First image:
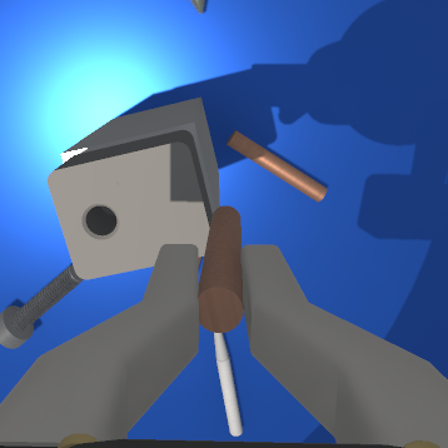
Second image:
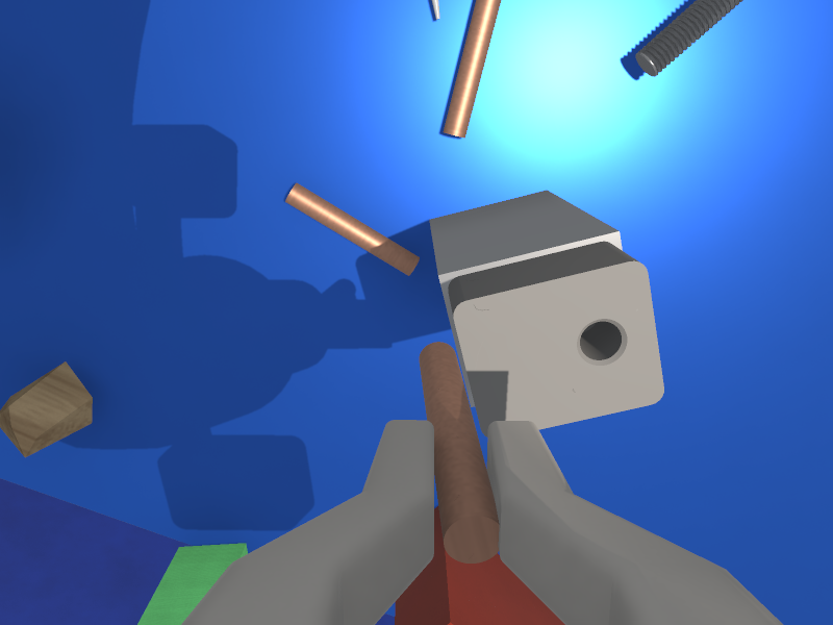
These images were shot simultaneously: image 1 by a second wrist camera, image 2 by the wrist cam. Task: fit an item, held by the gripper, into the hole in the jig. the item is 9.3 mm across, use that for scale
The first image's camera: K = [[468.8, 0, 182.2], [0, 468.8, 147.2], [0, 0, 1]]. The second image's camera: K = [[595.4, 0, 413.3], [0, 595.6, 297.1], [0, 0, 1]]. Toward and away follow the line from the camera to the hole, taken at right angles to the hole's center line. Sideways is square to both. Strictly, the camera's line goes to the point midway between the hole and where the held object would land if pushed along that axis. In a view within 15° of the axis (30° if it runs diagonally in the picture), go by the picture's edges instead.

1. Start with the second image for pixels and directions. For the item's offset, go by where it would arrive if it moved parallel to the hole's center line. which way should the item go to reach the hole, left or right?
right
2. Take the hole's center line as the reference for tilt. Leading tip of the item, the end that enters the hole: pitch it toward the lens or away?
Away
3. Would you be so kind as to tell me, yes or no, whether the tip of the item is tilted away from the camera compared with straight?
No
